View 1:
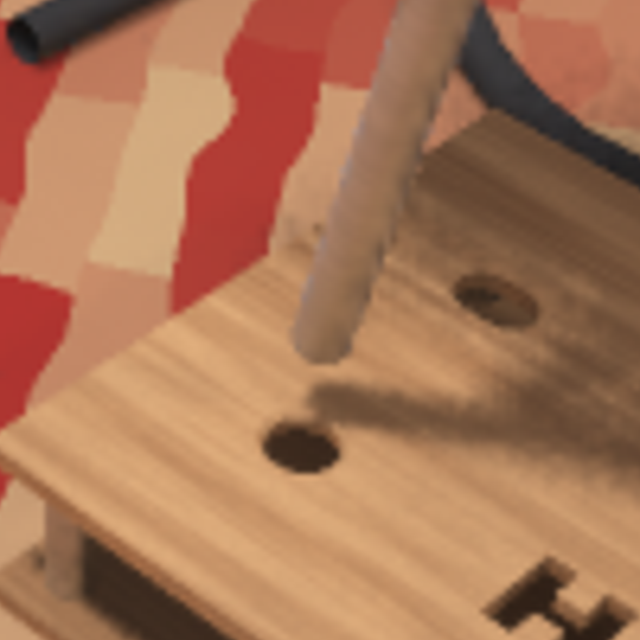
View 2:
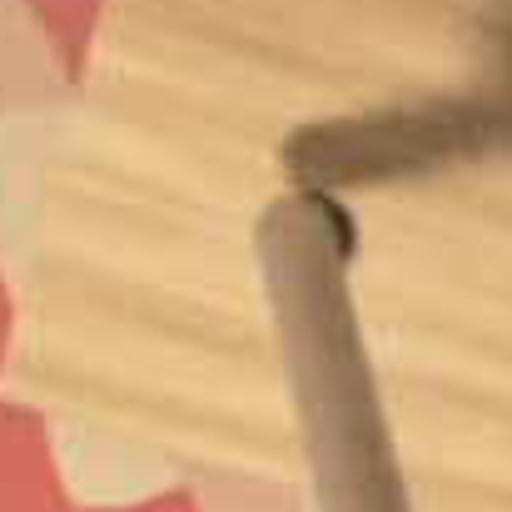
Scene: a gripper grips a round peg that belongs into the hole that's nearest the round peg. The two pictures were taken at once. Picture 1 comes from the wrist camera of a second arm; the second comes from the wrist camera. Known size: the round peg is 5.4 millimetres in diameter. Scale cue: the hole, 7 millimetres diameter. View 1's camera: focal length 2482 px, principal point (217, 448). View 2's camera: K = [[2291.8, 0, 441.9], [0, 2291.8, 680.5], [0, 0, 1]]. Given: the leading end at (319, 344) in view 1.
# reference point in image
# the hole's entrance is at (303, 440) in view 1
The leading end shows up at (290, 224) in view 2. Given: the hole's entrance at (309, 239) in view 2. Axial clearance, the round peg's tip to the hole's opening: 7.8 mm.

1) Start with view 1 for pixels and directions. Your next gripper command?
Tilt the round peg's back end 7° left and 14° away from the camera, pivoting on its leading end. Move the round peg 3.9 mm towards the camera. Then push it straight in.
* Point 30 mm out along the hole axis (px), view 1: (338, 163)
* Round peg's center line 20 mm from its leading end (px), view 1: (368, 202)
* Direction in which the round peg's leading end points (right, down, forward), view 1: [-0.16, 0.52, 0.84]
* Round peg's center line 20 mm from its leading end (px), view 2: (332, 384)
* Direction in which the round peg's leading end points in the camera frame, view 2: [-0.18, -0.65, 0.74]
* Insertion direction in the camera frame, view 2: [0.00, -0.51, 0.86]
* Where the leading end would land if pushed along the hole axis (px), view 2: (296, 188)
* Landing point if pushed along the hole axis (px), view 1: (311, 410)
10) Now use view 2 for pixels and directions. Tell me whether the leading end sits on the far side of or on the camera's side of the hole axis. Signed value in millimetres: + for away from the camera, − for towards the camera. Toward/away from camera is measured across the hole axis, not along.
-3.6
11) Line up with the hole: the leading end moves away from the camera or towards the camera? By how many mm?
3.6 mm away
